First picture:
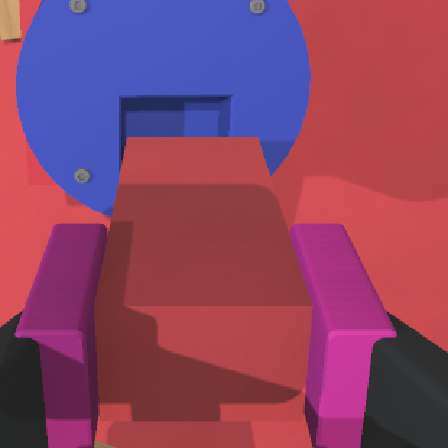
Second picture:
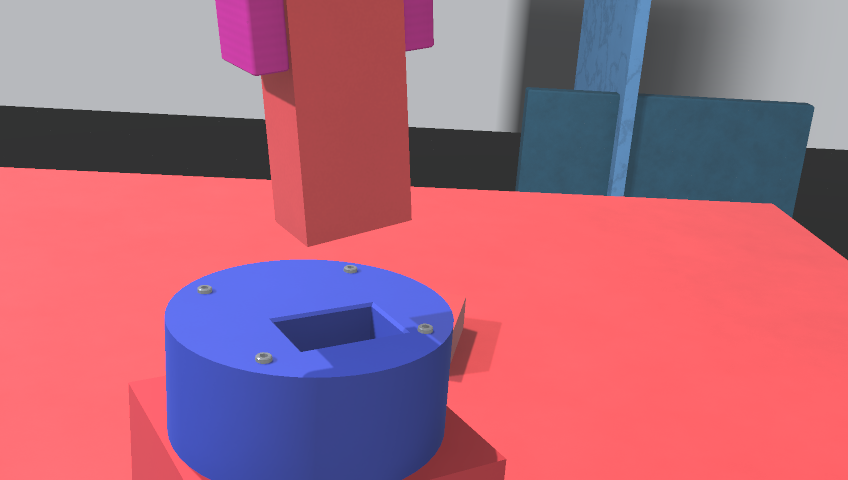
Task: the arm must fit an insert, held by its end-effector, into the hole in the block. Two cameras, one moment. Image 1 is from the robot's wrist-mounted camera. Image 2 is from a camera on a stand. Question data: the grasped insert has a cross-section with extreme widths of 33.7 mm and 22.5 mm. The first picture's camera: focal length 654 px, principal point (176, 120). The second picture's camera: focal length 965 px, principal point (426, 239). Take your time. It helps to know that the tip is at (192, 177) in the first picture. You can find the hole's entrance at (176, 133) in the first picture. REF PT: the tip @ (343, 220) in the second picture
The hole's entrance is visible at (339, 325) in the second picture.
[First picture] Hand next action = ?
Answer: Tilt the insert's tail end 7 degrees right, pivoting on its tip. Then slide it straight in.
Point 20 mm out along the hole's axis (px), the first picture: (185, 157)
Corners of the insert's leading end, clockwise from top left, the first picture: (127, 137), (257, 137), (254, 215), (129, 215)
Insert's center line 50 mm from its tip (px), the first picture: (198, 286)
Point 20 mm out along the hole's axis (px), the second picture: (341, 264)
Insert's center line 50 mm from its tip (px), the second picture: (331, 52)
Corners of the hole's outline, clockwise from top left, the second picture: (273, 319), (371, 303), (405, 331), (302, 350)
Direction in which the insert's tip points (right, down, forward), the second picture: [0.03, 0.91, 0.41]
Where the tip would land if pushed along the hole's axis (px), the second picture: (339, 325)
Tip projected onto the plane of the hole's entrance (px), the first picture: (176, 133)
